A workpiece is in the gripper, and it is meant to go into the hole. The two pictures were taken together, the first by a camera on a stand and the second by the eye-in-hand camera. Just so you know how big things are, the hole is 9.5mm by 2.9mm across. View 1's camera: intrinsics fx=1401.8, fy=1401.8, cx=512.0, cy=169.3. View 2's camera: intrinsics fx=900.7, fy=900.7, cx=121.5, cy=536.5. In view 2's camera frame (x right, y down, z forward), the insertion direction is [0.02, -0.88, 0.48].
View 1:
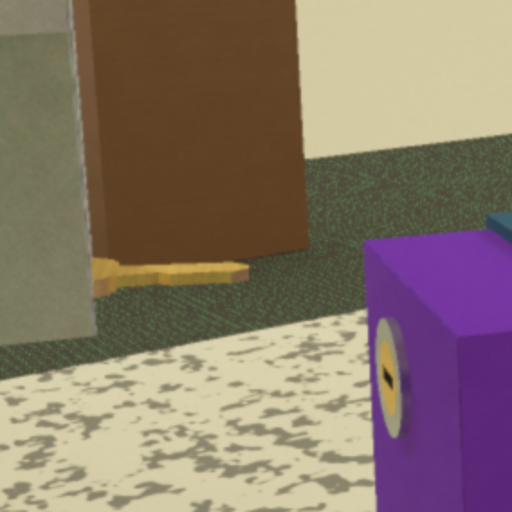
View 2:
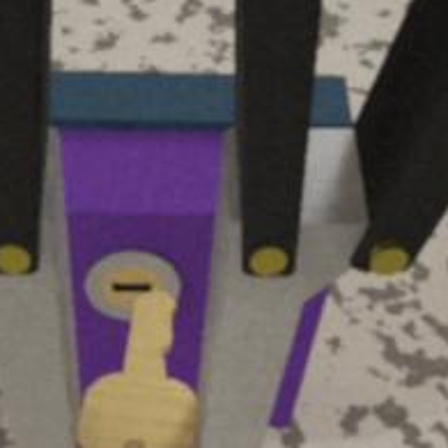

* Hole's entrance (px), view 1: [388, 377]
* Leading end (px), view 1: [248, 272]
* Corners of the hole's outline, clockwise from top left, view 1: [382, 363], [392, 377], [393, 392], [383, 378]
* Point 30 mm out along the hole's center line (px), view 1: [231, 396]
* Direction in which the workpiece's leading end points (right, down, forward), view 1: [0.98, -0.02, 0.17]
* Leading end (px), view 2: [158, 295]
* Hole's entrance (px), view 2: [132, 287]
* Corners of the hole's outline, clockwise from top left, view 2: [113, 282], [152, 283], [151, 292], [113, 291]
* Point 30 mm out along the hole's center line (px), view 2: [130, 385]
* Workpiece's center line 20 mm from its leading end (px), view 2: [147, 368]
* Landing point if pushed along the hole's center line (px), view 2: [158, 206]
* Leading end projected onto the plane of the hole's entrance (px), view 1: [388, 259]
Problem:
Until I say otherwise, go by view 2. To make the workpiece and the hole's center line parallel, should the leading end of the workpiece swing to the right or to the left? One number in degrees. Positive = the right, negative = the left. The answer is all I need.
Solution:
-7
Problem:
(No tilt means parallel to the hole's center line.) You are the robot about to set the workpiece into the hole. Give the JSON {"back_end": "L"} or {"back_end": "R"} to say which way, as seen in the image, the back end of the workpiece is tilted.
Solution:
{"back_end": "L"}
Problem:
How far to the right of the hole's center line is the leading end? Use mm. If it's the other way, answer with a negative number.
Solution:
+5.9
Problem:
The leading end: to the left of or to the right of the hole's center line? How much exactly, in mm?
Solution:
5.9 mm right
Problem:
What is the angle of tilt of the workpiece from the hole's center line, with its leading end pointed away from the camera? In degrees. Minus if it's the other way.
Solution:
+2
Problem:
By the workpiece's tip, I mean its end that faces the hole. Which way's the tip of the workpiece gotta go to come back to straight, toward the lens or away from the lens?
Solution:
Toward
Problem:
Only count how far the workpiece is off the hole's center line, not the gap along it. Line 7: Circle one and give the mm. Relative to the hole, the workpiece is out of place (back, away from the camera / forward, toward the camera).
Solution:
Forward, toward the camera, 24.6 mm
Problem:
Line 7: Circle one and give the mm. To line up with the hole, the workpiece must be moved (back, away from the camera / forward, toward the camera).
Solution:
Back, away from the camera, 24.6 mm
